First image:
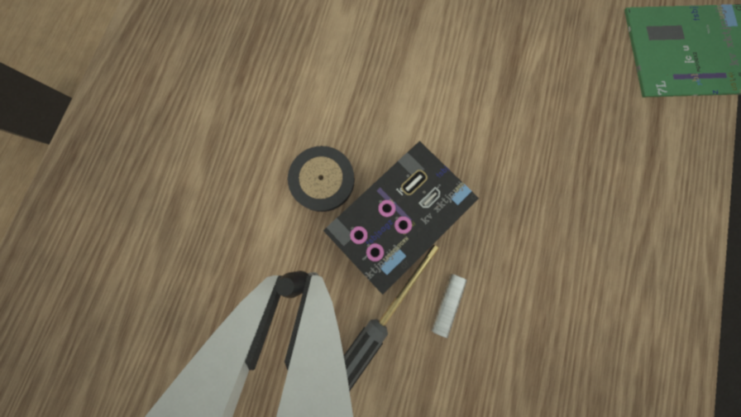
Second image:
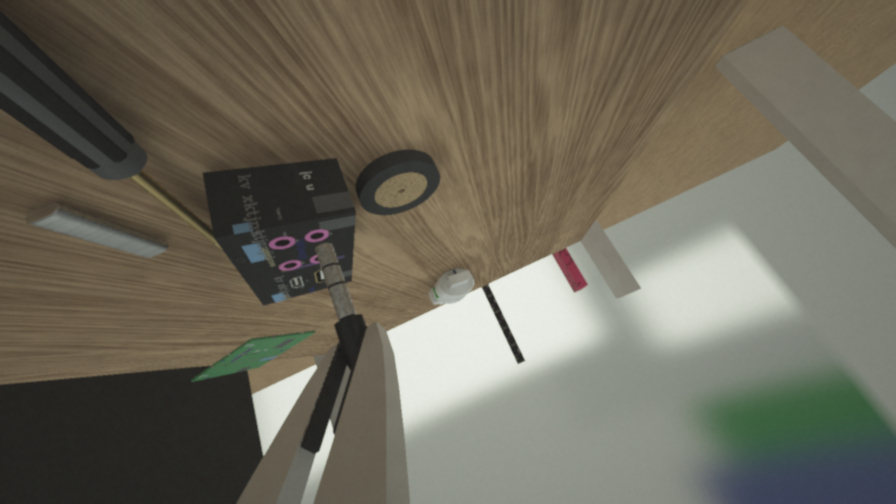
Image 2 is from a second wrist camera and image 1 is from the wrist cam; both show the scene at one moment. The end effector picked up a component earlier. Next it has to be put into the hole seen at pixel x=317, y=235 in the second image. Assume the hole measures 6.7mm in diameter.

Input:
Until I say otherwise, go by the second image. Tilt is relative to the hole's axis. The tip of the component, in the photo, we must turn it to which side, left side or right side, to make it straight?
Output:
right
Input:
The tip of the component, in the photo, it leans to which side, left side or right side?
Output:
left
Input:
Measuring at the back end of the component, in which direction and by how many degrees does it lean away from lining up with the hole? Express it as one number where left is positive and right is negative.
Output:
-2°
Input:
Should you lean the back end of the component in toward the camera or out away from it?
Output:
toward
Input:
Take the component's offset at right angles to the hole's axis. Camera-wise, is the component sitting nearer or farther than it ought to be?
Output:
nearer
